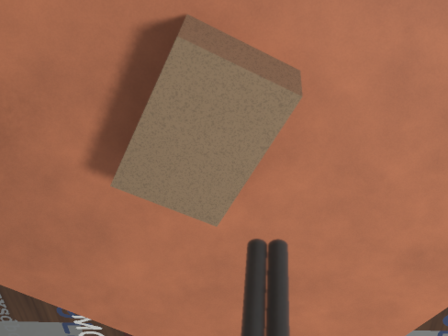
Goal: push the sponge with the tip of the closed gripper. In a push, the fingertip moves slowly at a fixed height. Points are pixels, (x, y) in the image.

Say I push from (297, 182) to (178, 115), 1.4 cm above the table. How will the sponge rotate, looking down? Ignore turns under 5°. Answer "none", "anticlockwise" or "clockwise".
none
